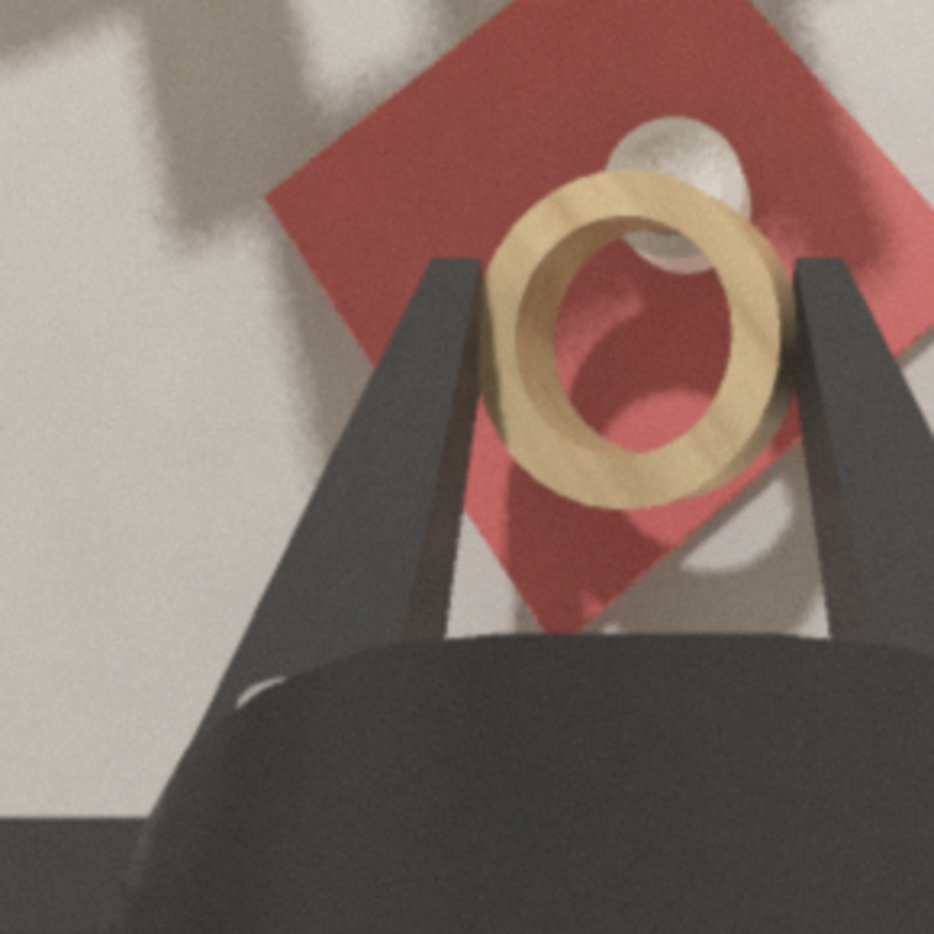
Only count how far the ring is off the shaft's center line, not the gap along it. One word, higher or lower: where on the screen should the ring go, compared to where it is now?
higher
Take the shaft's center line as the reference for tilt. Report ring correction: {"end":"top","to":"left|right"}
{"end":"top","to":"right"}
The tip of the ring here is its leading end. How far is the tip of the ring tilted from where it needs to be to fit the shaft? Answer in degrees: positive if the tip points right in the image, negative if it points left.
+10°
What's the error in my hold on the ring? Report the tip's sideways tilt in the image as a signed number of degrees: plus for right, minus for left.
10°
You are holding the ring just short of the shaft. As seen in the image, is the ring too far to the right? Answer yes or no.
No
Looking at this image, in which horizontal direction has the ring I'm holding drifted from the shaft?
To the left.
